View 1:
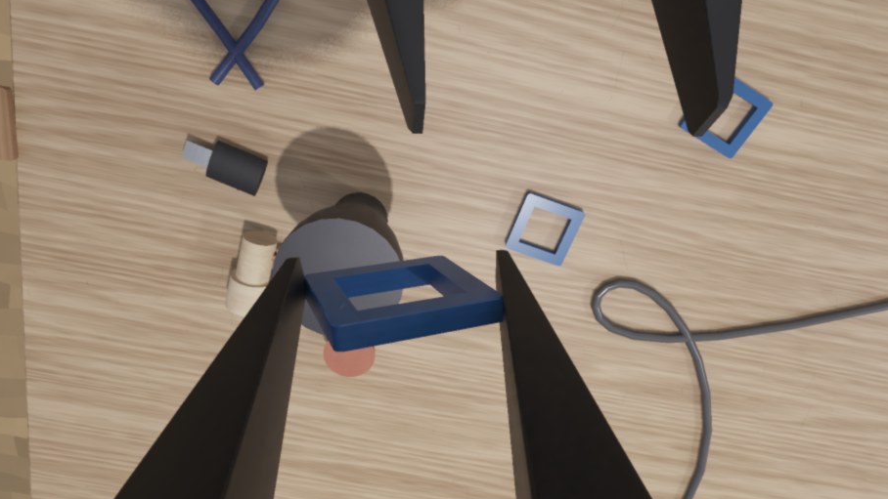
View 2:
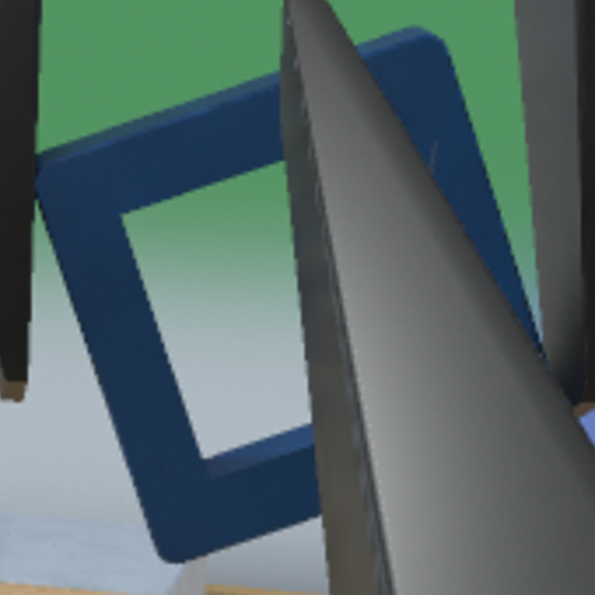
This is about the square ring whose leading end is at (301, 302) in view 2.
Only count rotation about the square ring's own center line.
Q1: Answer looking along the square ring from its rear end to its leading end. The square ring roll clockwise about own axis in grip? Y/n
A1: Yes

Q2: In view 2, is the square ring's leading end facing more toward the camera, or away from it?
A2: Toward

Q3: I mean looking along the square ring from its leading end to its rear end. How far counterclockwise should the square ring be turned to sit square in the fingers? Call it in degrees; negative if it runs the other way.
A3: -21
